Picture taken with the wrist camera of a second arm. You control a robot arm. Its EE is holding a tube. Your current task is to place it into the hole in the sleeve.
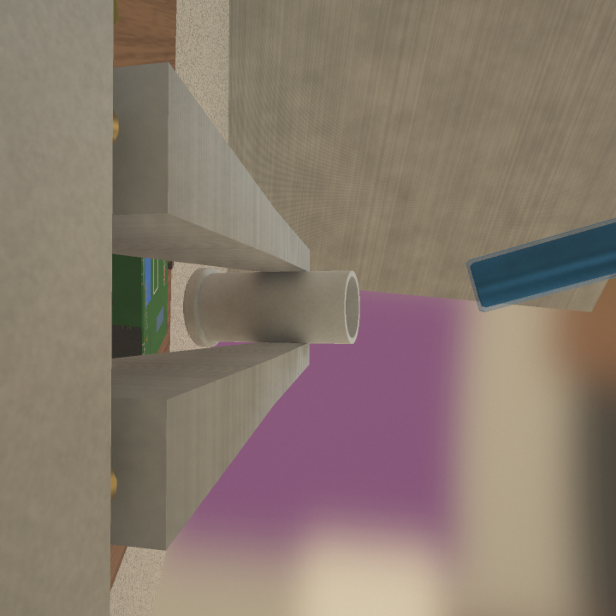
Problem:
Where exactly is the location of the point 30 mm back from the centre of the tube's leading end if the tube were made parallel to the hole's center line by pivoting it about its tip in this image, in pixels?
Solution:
(605, 285)
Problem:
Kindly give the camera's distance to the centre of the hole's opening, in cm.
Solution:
16.2 cm
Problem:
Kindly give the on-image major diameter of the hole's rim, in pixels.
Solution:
62 px
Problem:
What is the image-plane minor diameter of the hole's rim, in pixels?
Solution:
13 px
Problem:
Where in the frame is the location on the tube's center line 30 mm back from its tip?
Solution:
(599, 252)
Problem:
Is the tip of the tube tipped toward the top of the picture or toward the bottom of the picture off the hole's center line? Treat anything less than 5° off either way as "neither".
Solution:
Down
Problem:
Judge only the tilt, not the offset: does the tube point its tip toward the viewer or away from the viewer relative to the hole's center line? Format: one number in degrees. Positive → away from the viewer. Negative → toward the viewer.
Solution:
-2.0
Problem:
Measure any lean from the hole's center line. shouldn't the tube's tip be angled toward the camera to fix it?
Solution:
no
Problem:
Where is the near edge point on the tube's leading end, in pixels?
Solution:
(472, 286)
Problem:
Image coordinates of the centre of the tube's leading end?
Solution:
(472, 287)
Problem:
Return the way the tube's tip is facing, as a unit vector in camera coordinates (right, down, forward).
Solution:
[-0.93, 0.27, 0.24]
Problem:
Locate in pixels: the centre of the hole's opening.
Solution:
(352, 307)
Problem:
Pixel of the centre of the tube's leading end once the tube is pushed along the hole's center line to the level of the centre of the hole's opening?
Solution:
(353, 288)
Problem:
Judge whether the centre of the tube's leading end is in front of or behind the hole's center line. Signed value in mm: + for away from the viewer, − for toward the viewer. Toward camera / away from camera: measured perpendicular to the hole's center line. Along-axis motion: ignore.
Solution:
1
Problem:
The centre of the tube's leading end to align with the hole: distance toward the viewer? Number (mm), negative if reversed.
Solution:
1
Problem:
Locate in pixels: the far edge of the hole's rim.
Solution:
(358, 306)
